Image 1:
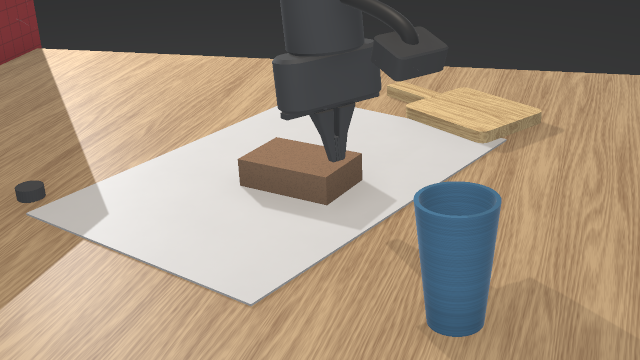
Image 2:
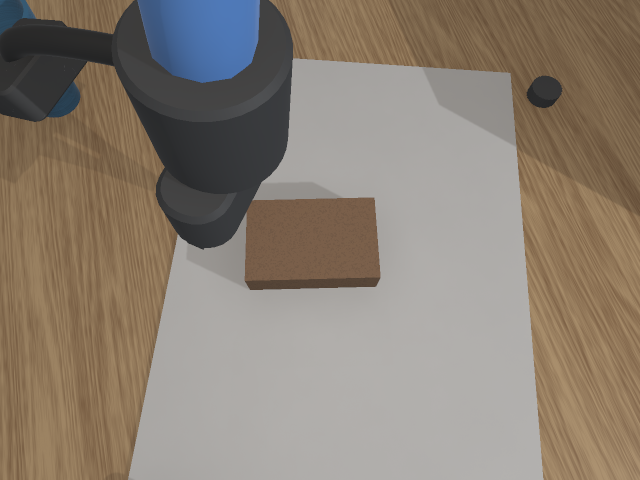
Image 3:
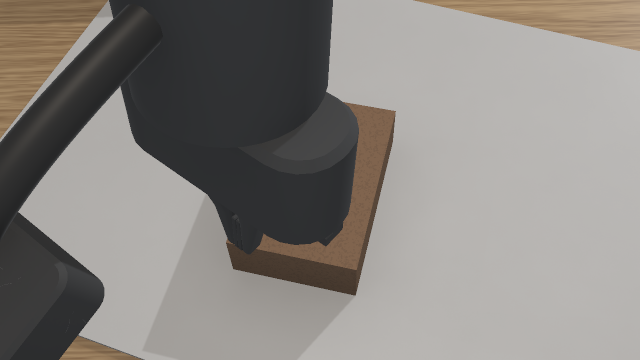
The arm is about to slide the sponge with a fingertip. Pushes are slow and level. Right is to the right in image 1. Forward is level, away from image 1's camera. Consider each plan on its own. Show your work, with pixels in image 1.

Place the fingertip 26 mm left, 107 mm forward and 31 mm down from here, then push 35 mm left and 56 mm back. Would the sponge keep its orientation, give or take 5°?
Center of mass: [300, 169]
Path: [311, 150] to [277, 171]
Looking along the push, its line passes 22 mm right of the center of mass.
Pushing on the right turns it counterclockwise.
Answer: No

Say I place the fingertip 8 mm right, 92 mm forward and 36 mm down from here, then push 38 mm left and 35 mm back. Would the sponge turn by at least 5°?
Center of mass: [300, 169]
Path: [344, 158] to [308, 173]
The line of the push goes through the center of mass.
That leaves almost no lever to turn it.
Answer: No.

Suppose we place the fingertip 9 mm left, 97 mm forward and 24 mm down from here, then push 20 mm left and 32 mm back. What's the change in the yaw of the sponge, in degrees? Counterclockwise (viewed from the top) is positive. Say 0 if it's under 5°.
Center of mass: [300, 169]
Path: [327, 147] to [308, 159]
Looking along the push, its line passes 1 mm right of the center of mass.
That leaves almost no lever to turn it.
Answer: 0
